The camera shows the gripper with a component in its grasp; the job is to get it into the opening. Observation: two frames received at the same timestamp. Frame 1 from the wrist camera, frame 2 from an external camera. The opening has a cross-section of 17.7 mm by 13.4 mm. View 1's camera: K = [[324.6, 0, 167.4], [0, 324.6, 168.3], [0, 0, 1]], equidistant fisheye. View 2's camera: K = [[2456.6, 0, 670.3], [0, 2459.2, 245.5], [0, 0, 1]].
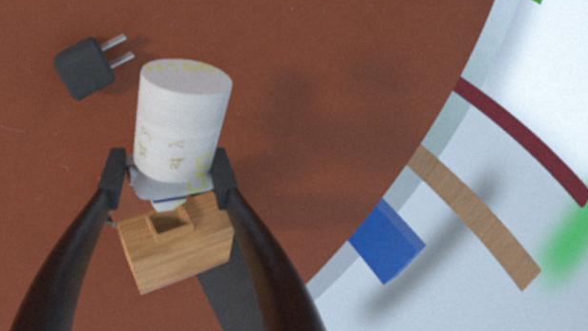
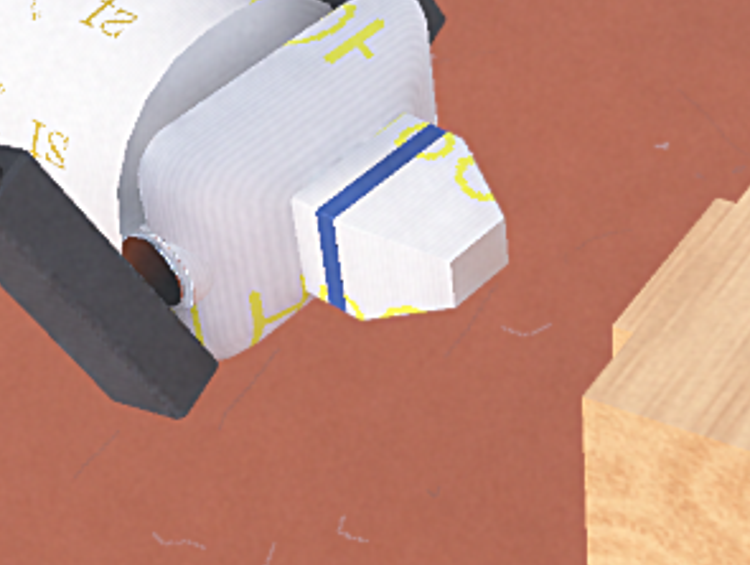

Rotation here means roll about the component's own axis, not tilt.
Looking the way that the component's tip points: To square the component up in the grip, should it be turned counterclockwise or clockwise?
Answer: clockwise

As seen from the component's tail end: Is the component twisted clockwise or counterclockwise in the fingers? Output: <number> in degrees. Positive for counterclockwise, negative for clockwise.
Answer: +19

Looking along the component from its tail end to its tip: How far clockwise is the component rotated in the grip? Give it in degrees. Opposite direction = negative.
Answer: -19

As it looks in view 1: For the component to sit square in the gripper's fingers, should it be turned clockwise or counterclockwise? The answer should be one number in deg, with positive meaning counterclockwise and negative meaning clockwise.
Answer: -19
